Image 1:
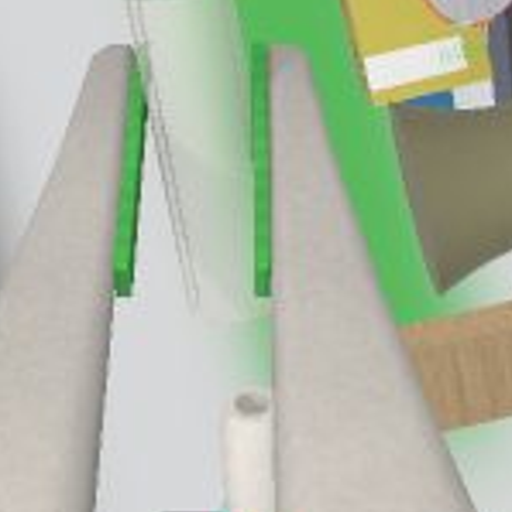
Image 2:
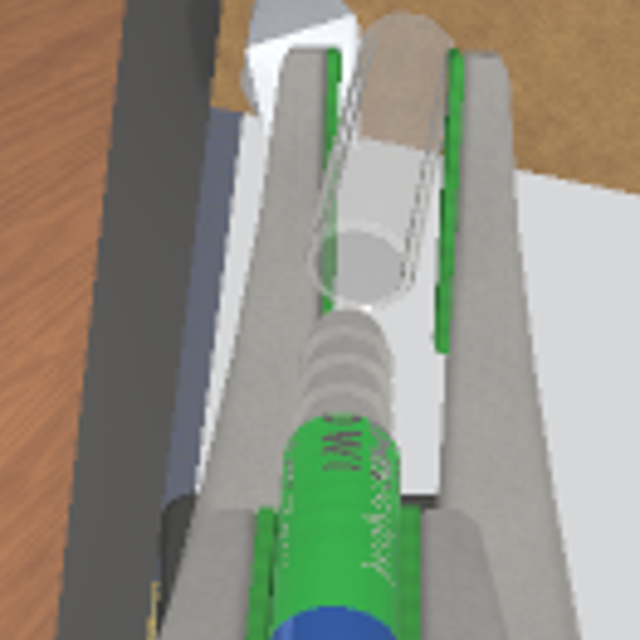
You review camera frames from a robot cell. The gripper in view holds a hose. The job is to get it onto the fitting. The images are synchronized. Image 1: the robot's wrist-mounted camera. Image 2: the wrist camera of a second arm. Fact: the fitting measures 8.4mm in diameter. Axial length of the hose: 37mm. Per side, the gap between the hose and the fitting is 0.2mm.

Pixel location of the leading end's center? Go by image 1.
(237, 301)

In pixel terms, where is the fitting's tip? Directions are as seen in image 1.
(252, 403)

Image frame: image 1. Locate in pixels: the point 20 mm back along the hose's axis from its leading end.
(206, 137)

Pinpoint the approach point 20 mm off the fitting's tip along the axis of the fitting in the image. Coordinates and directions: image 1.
(245, 266)

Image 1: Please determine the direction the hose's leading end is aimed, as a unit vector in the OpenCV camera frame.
[0.16, 0.93, 0.34]

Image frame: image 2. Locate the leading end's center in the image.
(359, 267)

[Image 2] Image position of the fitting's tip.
(346, 339)

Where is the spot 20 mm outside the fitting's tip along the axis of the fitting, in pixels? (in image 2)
(351, 225)

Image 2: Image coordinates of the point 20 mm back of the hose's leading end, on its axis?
(387, 147)

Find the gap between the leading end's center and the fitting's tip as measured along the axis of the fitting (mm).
17.5 mm

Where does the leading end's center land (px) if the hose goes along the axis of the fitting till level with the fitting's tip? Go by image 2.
(356, 369)

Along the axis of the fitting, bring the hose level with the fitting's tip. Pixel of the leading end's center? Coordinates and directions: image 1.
(244, 421)

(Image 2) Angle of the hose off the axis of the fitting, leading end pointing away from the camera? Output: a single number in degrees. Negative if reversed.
8

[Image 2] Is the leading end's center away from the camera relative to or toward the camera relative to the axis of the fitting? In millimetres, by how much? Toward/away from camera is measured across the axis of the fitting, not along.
Away, 3.2 mm

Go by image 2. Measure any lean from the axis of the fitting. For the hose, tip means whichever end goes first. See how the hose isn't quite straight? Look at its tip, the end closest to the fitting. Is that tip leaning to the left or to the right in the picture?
Left

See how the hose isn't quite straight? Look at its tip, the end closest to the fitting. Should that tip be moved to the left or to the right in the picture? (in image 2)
Right

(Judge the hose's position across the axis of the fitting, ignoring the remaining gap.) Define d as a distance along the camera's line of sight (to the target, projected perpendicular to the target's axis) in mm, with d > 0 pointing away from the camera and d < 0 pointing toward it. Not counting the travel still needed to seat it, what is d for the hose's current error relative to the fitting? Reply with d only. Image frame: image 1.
-3.1

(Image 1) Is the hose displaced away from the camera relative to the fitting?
No
